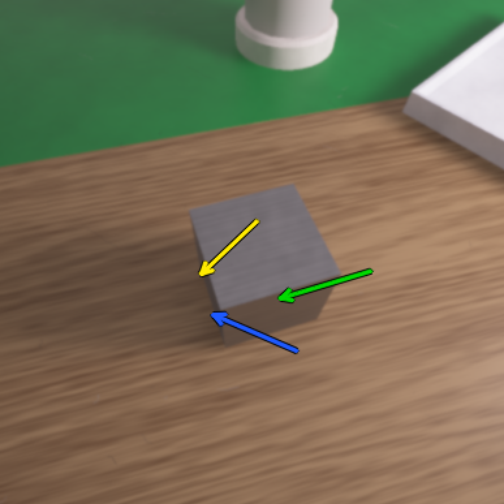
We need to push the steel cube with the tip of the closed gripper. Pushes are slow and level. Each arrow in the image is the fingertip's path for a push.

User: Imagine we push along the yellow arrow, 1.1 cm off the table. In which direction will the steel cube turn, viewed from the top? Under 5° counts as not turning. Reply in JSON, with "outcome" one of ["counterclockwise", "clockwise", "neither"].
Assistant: {"outcome": "counterclockwise"}
